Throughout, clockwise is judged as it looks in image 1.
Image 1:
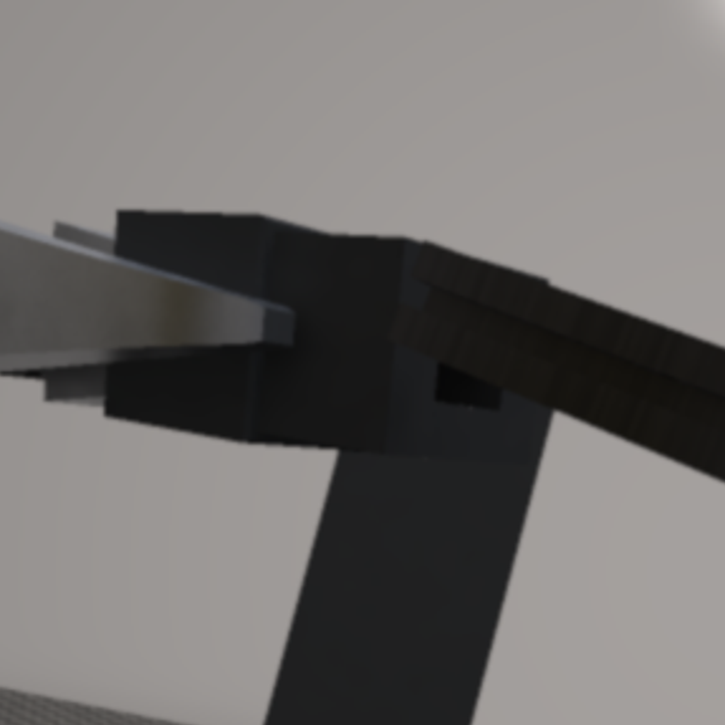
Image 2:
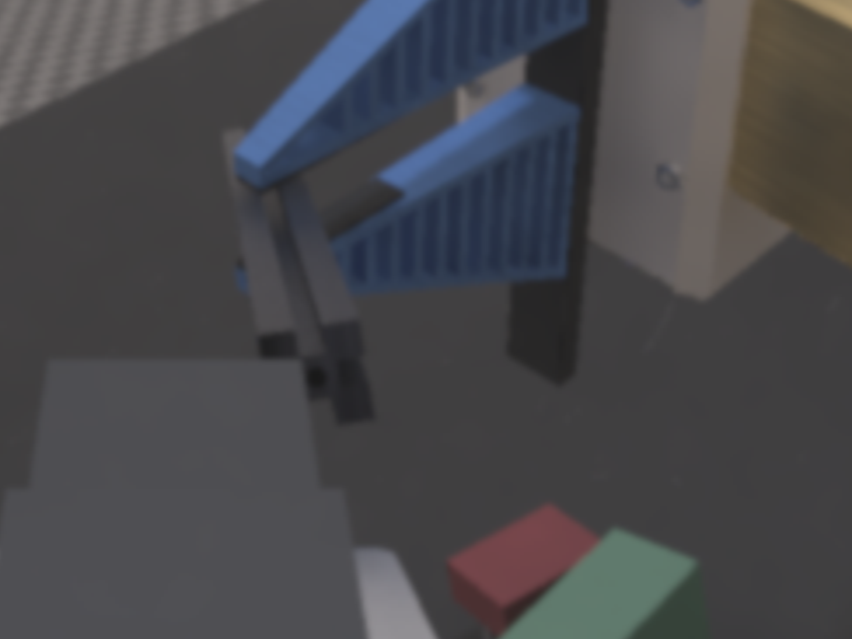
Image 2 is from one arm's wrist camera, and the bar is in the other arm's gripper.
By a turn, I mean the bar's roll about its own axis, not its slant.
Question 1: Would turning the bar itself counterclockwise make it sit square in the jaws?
yes

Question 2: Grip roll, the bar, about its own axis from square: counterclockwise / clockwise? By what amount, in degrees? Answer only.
clockwise, 7°
